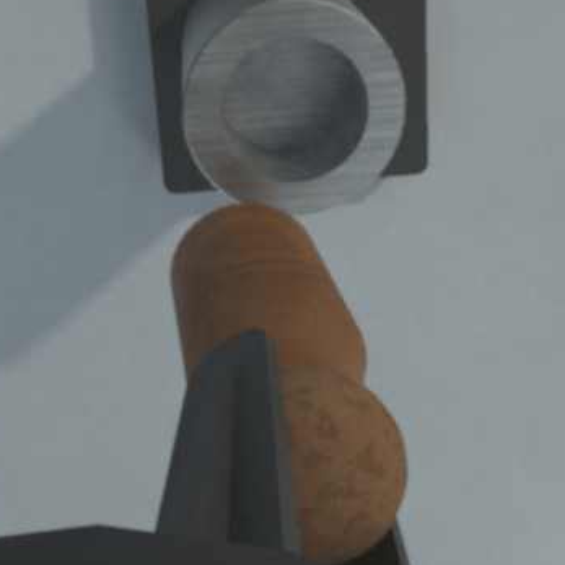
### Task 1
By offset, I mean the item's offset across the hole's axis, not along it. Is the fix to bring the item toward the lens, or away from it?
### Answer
Toward the lens, 18.1 mm.
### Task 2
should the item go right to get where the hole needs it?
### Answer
yes
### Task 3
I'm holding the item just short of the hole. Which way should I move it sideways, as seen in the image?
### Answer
Right.
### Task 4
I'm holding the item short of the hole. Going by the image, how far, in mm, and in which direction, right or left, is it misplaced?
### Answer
13.3 mm, left
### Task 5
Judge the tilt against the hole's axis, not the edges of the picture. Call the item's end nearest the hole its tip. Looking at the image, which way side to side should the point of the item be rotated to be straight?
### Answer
Right
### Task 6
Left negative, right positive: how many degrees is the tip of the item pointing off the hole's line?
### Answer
-4°
